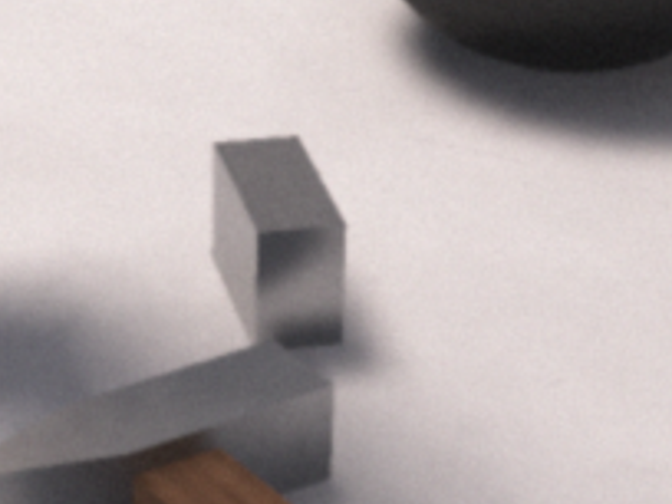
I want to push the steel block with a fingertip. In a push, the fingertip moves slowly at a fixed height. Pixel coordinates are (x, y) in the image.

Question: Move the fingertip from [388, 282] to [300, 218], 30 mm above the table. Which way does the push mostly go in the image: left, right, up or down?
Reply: left

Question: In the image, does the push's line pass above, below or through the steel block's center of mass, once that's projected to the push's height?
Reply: Through it

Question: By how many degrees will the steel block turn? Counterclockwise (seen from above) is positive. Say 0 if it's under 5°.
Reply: 0
